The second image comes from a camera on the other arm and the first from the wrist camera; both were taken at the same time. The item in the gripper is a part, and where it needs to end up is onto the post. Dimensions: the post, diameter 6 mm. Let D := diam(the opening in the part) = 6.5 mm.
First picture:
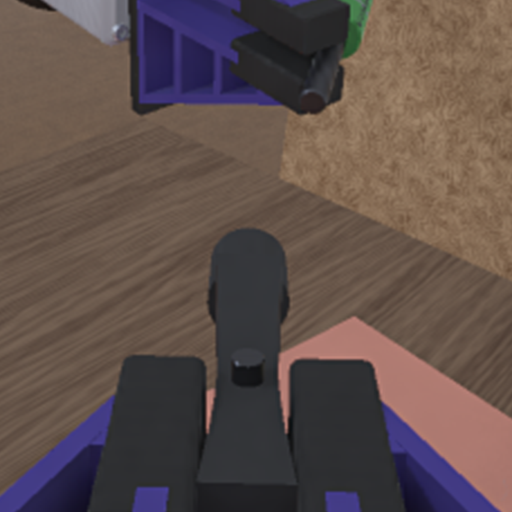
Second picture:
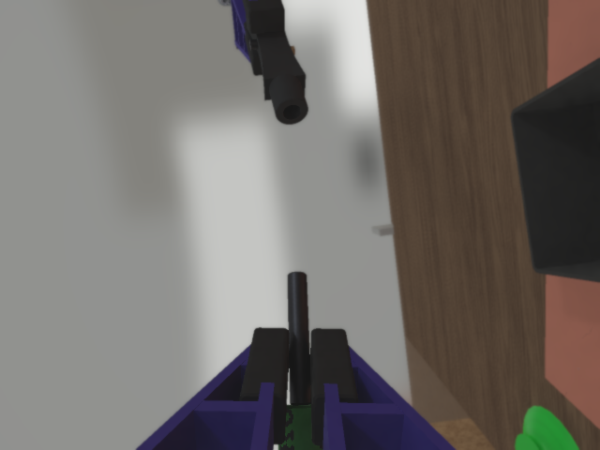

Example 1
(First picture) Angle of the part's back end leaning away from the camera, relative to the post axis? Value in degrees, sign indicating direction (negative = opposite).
-13
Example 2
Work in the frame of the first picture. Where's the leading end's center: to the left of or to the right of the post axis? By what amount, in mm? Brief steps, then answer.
Leading end at (248, 261), post at (312, 102)
Gap along the axis ≈ 58.3 mm
Pushed straight on, it lands at (306, 101)
Its miss has a component of 6.3 px to the left
Scale that way ≈ 4.78 px/mm
Offset = 6.3 / 4.78 = 1.3 mm
Final answer: Left, 1.3 mm
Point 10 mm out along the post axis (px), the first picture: (304, 124)
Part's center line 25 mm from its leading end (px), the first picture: (247, 344)
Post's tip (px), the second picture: (297, 273)
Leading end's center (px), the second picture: (292, 112)
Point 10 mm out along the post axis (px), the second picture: (296, 242)
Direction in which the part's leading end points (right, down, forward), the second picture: [0.21, 0.82, -0.54]
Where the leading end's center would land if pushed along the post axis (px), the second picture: (296, 272)
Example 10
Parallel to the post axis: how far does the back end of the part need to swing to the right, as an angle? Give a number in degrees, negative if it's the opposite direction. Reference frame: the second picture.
10
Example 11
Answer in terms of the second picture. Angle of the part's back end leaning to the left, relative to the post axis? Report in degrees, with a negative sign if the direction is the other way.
10
